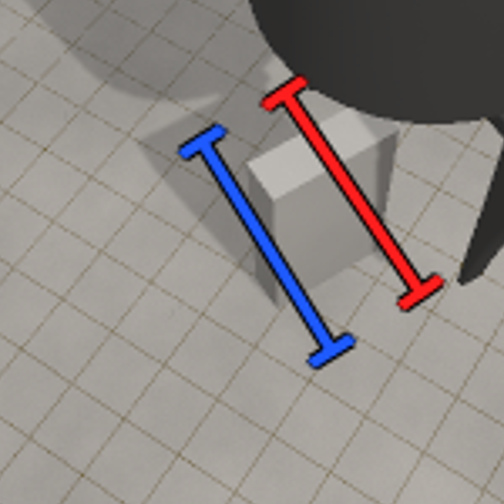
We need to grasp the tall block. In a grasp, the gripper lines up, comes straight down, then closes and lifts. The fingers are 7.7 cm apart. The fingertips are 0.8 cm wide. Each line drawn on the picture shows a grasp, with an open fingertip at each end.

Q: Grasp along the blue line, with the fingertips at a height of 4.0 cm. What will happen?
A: It's held firmly, and lifts cleanly.
